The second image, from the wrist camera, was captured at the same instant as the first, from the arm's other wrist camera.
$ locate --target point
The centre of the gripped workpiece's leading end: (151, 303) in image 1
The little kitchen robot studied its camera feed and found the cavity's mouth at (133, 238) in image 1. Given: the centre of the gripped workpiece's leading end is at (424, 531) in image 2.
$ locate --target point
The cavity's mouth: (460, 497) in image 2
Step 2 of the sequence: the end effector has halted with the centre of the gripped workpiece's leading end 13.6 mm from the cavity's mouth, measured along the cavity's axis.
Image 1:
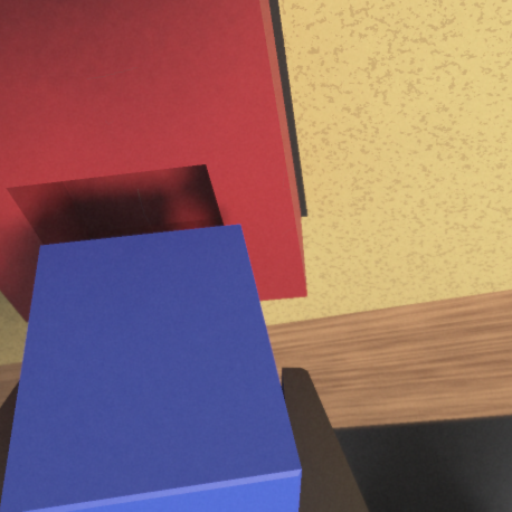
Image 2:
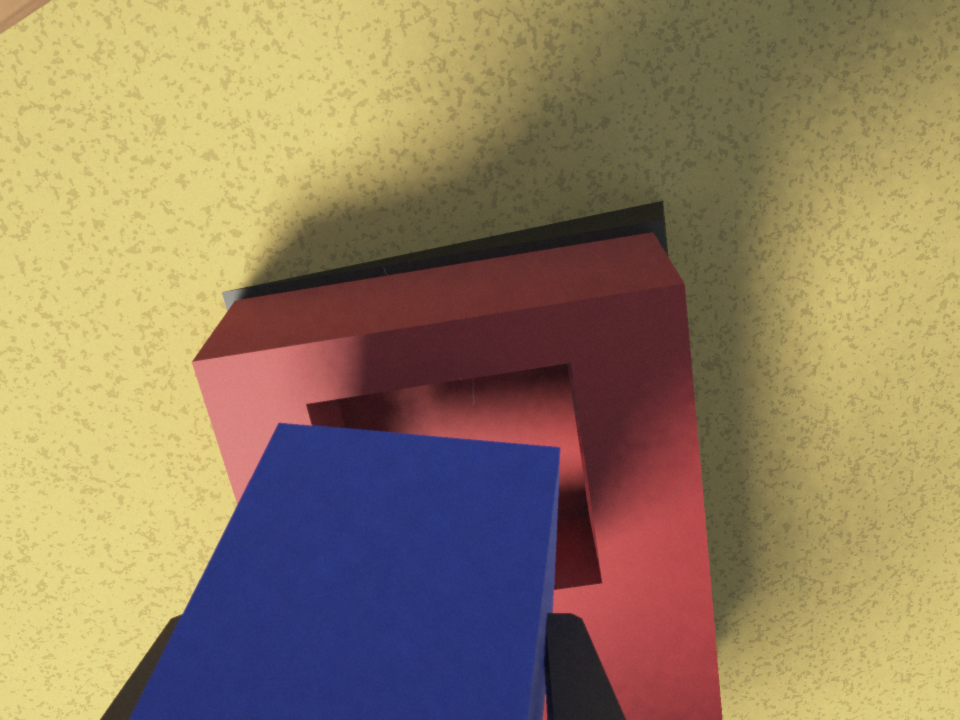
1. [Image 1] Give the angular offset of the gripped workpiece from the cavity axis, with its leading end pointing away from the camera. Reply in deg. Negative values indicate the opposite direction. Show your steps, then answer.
If it were straight, the gripped workpiece would be seen about 59° from end-on
It's seen about 45° from end-on
Its tail end leans 59 - 45 = 14° toward the camera, so its leading end points away from the camera
Final answer: +14
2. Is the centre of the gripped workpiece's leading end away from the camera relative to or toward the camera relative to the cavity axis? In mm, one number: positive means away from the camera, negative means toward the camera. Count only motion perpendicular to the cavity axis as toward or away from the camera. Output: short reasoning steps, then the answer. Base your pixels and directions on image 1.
Image 1: leading end at (151, 303), cavity at (133, 238)
Image 2: leading end at (424, 531), cavity at (460, 497)
Let g be the gap along the axis, d the offset away from image 1's camera, and s the offset to the right in image 1
s ≈ 5.0 mm
In image 1 it looks 12.1 mm out along the axis: 0.8 g + 0.6 d - 0.01 s = 12.1
In image 2 it looks 4.8 mm out along the axis: 0.53 g - 0.84 d - 0.12 s = 4.8
Solving: g = 13.6 mm, d = 2.1 mm
Final answer: +2.1
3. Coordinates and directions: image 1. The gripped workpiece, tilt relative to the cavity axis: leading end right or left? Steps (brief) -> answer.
Leading end at (151, 303)
30 mm back along its center line: (159, 438)
If it were straight, that would be at (135, 460)
The difference has a component of 20.2 px right
At about 6.21 px/mm, that's 20.2 / 6.21 = 3.3 mm
Its tail end leans asin(3.3 / 30) = 6° that way, so its leading end points left
Final answer: left
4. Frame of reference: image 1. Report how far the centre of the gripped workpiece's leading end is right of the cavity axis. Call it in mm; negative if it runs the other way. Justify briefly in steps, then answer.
Leading end at (151, 303), cavity at (133, 238)
Gap along the axis ≈ 13.6 mm
Pushed straight in, it lands at (157, 247)
Its miss has a component of 24.4 px right
Scale that way ≈ 4.84 px/mm
Offset = 24.4 / 4.84 = 5.0 mm
Final answer: +5.0
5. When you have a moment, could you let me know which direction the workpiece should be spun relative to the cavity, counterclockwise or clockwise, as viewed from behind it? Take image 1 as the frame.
Counterclockwise
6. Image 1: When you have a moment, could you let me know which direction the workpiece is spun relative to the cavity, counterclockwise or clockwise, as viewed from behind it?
Clockwise
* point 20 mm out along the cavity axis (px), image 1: (122, 324)
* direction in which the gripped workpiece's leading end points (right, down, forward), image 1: [-0.15, -0.58, 0.80]
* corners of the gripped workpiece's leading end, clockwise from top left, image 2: (284, 423), (556, 447), (548, 627), (316, 601)
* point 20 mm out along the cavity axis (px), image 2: (457, 579)
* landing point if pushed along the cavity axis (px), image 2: (429, 480)
